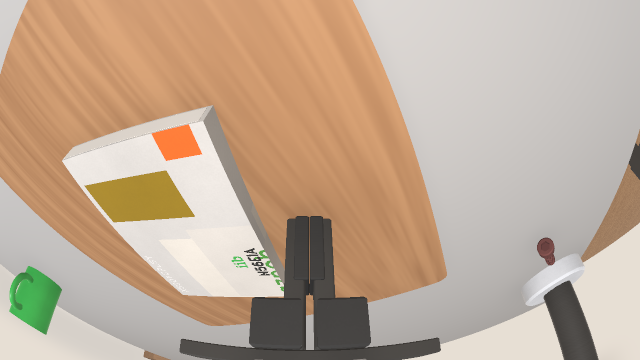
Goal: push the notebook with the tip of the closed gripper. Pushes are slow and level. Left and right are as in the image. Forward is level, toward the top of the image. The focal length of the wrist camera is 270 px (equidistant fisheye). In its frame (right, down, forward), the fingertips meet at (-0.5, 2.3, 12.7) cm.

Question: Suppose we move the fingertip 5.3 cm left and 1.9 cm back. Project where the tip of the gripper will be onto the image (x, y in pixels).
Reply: (215, 249)

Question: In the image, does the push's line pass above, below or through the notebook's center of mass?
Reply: Below it

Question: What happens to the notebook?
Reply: It slides, and turns clockwise by about 15° (seen from above).
